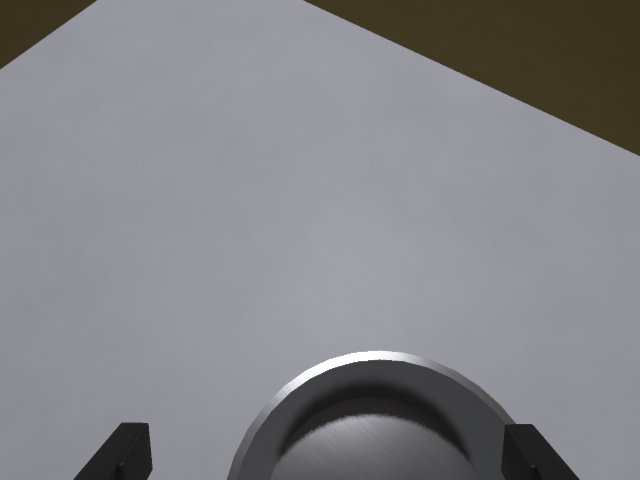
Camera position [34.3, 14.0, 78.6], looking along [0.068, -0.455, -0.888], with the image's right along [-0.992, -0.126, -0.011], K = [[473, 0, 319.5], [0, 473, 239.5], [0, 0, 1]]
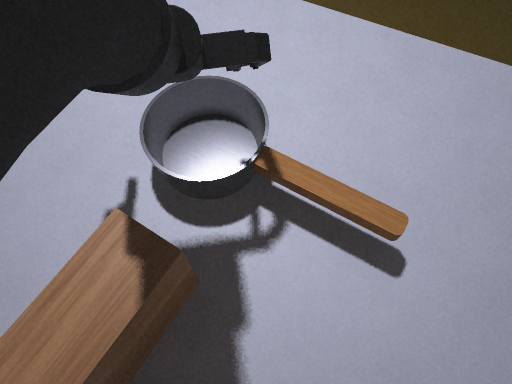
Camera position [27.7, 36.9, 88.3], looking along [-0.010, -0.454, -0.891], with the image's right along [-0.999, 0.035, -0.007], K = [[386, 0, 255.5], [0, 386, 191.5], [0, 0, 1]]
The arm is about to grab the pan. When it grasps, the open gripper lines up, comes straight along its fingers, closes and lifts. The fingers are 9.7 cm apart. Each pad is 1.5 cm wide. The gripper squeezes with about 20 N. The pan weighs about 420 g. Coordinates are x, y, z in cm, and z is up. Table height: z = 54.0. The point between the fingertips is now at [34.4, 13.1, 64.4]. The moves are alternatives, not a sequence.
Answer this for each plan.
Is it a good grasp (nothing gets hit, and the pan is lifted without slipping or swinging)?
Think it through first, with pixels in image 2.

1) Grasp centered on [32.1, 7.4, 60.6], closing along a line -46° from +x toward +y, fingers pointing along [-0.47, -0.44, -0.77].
Open fingertips: [171, 30] and [236, 79]
Their height above the table: 6.6 cm
Way in: clear.
Between the pads: nothing. They close 1.4 cm short of it.
Answer: No

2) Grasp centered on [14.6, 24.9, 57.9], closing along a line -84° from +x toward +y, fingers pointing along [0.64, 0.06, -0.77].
Open fingertips: [391, 173] and [427, 278]
Their height above the table: 3.9 cm
Way in: clear.
The fingers overlap it by 0.3 cm from their tips.
They meet a corner or a slope.
That's too steep for friction to hold.
Answer: No
